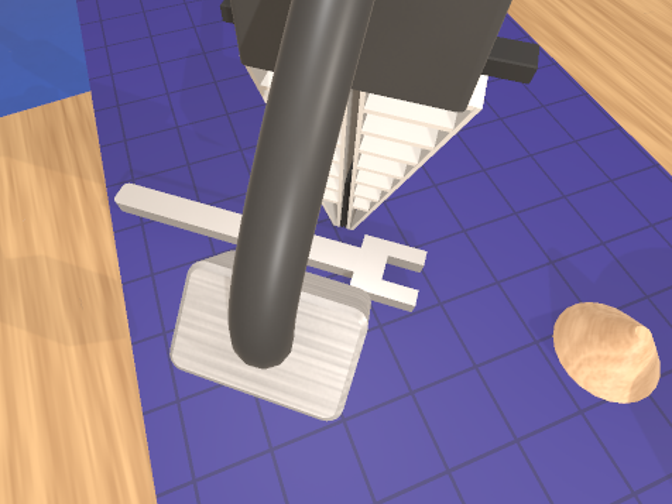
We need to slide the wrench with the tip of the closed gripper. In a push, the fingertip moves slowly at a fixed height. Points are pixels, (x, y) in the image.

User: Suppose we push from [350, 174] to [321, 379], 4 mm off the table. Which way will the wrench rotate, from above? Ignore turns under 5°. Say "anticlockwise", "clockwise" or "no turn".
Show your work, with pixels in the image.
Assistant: In the image, it goes mostly down.
The center of mass is at [275, 240].
The push's line passes right of the center of mass.
Pushing down, right of the center of mass, turns it clockwise.
Answer: clockwise
